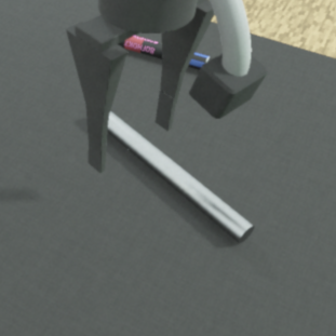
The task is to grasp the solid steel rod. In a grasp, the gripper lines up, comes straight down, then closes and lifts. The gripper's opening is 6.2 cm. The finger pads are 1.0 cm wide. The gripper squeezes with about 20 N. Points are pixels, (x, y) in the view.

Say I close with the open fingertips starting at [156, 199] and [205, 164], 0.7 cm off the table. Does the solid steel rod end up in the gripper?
Yes
